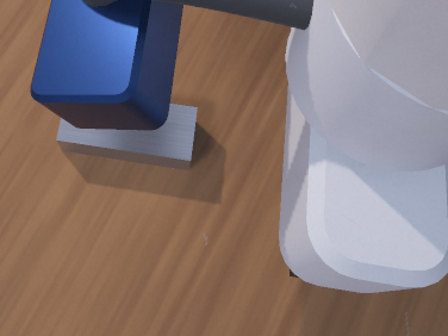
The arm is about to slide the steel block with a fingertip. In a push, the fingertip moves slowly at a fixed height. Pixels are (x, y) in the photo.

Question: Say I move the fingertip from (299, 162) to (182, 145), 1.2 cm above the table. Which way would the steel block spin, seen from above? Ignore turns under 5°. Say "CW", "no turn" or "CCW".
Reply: no turn
